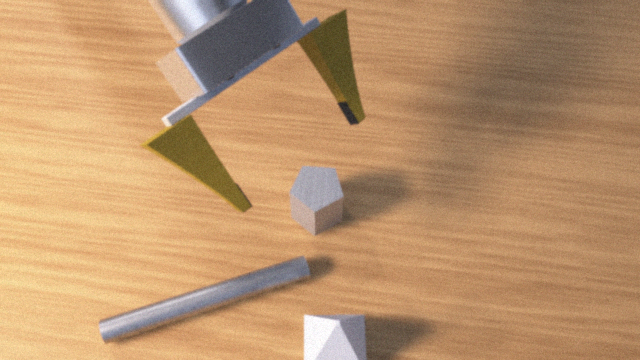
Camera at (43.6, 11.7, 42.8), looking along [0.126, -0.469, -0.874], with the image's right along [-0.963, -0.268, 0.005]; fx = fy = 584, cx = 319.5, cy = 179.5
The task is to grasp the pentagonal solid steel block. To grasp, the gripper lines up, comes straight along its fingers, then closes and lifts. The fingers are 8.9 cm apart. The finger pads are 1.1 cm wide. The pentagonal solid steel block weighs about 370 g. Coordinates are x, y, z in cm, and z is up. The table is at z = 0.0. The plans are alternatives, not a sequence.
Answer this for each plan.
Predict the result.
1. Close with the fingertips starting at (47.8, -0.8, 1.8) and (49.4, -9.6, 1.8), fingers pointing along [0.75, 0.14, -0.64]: A finger hits the pentagonal solid steel block on the way in.
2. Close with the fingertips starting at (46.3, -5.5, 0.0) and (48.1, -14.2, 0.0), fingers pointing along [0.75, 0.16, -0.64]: A finger hits the table on the way in.
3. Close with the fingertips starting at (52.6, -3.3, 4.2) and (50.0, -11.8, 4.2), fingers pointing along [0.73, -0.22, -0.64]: It slips out of the fingers as they lift.
